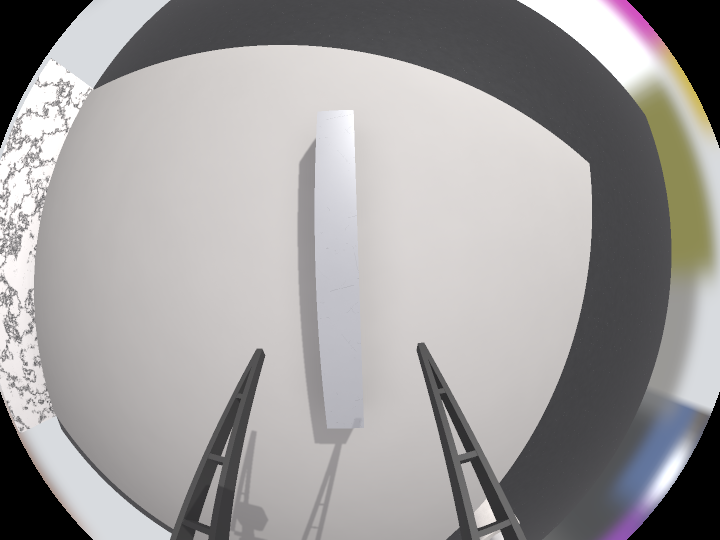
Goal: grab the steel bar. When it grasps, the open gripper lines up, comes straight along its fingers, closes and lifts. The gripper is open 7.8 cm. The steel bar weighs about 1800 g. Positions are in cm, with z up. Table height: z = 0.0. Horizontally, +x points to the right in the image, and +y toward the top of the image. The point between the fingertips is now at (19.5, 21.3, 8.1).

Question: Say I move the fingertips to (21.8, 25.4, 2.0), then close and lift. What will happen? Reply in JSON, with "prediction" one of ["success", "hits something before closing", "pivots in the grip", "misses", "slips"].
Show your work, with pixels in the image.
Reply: Open fingertips: (322, 272) and (426, 267)
Their height above the table: 2.0 cm
Way in: a finger hits the steel bar at (317, 284).
Answer: {"prediction": "hits something before closing"}
